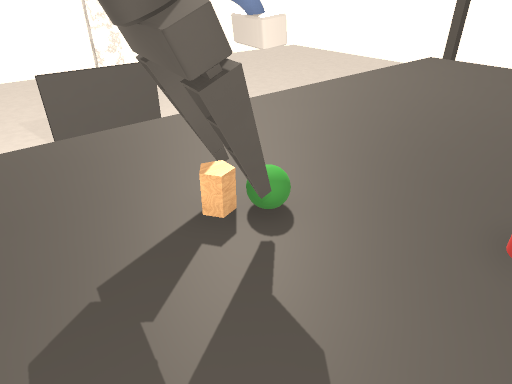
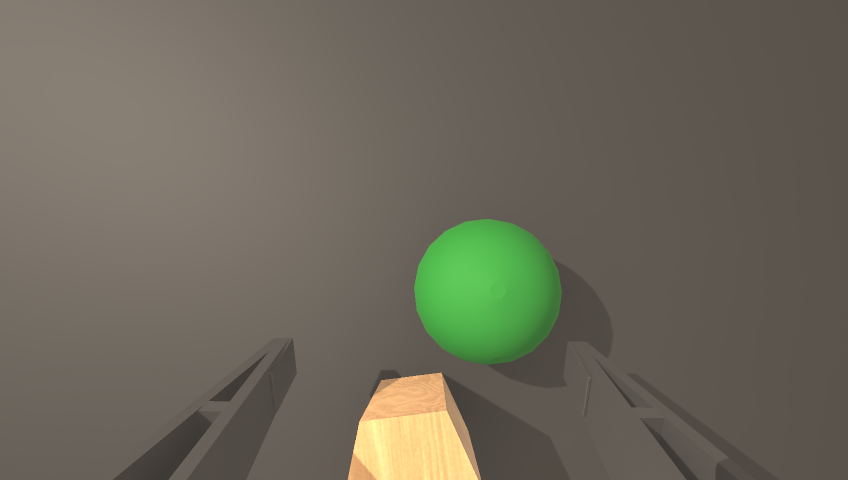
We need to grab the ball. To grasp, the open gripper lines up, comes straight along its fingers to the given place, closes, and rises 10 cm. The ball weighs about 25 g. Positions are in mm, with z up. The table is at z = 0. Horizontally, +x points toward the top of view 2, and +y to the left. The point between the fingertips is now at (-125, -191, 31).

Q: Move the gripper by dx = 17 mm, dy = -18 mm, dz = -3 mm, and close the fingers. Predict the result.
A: It's held firmly, and lifts cleanly.

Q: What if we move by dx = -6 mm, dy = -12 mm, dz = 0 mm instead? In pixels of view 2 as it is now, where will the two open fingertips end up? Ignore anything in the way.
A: (338, 380) and (610, 384)

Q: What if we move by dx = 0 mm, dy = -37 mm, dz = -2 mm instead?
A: (429, 354) and (696, 358)

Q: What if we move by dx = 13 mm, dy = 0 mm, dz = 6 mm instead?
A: (289, 309) and (570, 313)
